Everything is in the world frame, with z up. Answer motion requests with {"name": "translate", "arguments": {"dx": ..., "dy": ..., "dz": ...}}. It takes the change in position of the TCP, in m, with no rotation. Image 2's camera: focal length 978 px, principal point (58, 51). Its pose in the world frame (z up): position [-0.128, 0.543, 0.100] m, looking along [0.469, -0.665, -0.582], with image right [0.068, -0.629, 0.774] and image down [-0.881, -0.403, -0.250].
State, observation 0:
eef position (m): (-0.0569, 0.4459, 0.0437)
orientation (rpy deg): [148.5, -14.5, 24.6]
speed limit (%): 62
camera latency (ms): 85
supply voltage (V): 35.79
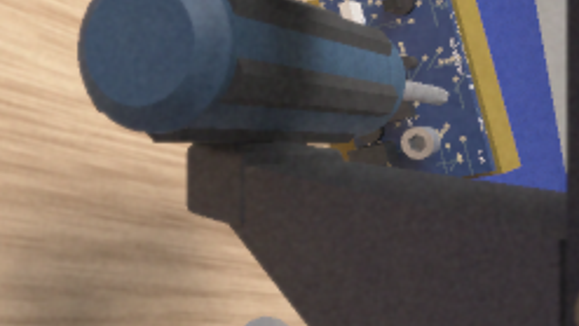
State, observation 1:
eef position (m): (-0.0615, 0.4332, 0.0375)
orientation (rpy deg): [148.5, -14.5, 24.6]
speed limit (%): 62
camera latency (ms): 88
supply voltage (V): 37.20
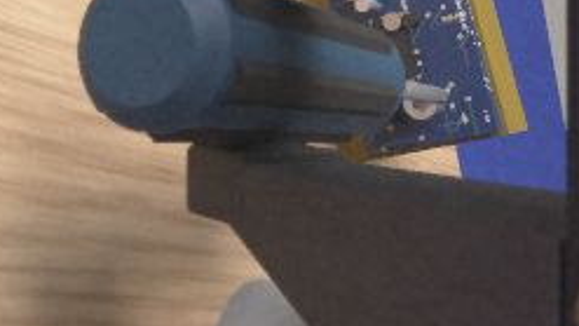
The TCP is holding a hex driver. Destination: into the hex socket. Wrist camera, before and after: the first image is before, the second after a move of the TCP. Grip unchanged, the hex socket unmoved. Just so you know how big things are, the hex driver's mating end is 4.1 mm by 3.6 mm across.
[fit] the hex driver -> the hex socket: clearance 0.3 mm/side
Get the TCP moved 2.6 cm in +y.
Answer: {"name": "translate", "arguments": {"dx": 0.0000, "dy": 0.0260, "dz": 0.0000}}

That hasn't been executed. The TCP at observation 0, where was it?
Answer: (-0.0569, 0.4459, 0.0437)
